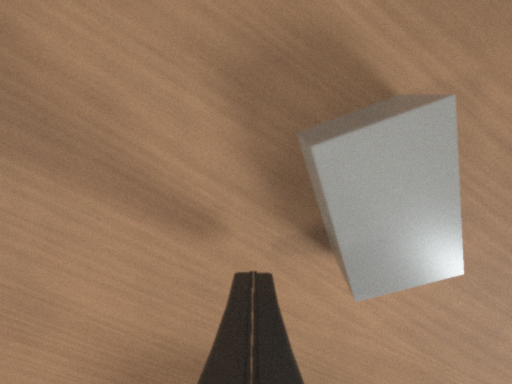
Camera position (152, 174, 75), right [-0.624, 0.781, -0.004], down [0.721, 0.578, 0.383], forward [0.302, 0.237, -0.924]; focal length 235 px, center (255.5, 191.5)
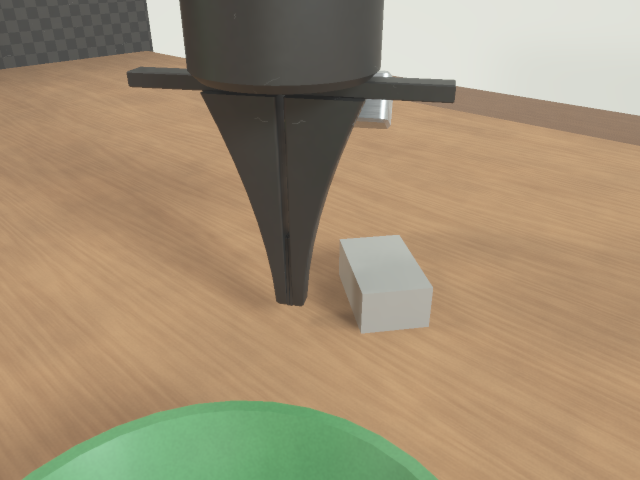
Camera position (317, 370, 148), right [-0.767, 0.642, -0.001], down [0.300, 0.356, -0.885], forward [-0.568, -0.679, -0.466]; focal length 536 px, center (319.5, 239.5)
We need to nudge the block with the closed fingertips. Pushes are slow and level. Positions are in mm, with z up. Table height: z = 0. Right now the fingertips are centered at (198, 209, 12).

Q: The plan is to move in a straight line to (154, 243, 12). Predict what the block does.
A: It slides, and turns counterclockwise by about 50° (seen from above).

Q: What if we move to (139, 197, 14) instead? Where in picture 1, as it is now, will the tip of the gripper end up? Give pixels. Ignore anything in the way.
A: (366, 112)

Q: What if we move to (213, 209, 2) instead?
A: (230, 282)

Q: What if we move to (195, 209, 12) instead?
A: (259, 272)
